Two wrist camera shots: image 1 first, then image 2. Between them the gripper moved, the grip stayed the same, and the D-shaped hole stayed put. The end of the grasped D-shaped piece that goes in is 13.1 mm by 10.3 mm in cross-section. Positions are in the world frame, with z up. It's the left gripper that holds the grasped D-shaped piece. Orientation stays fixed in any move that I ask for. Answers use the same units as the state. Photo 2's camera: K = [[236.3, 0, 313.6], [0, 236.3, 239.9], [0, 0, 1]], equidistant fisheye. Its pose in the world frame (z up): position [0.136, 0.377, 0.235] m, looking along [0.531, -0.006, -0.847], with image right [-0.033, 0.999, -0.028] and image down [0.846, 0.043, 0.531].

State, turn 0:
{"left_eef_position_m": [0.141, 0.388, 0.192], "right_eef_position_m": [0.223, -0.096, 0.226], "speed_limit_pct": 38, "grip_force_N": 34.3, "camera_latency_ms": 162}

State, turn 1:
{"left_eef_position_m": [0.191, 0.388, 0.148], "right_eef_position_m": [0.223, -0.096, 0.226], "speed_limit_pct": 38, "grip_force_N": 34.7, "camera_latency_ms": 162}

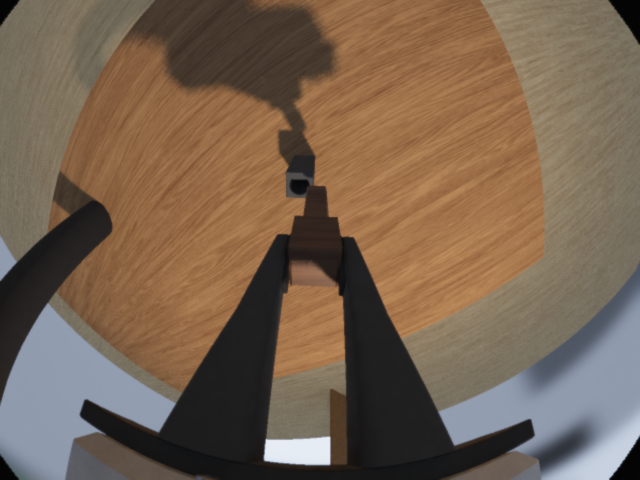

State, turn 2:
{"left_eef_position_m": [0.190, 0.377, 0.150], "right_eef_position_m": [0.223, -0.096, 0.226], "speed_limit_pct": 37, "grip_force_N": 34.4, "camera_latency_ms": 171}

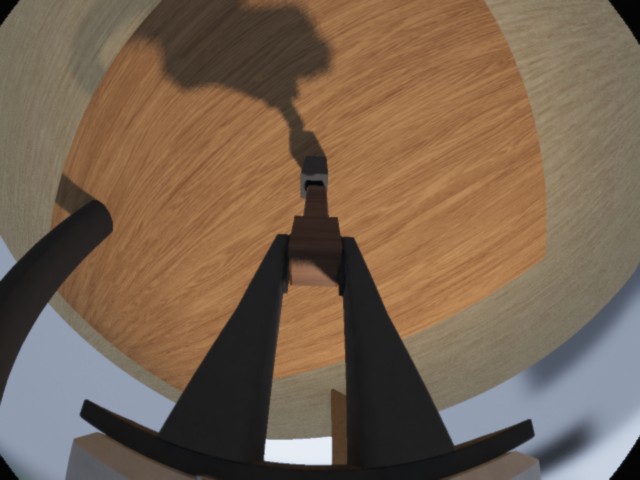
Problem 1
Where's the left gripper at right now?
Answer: [0.190, 0.377, 0.150]
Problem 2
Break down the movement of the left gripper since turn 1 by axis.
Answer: [-0.001, -0.011, 0.002]
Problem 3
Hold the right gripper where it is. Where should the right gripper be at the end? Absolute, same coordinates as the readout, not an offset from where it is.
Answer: [0.223, -0.096, 0.226]
